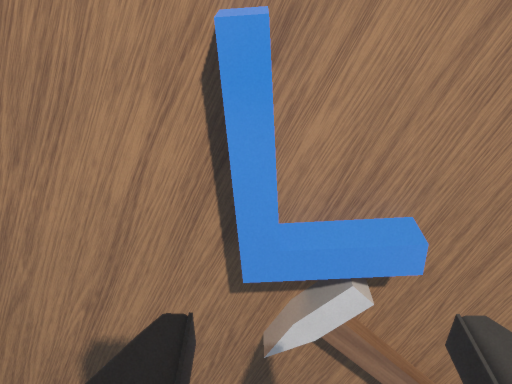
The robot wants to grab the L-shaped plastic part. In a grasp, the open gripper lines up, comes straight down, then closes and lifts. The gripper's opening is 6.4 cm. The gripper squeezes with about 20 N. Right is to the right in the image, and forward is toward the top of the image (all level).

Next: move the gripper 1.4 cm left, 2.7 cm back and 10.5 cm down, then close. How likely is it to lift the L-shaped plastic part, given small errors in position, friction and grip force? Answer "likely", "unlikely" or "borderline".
likely

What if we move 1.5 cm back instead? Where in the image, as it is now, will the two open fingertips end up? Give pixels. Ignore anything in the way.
(198, 364) and (436, 366)
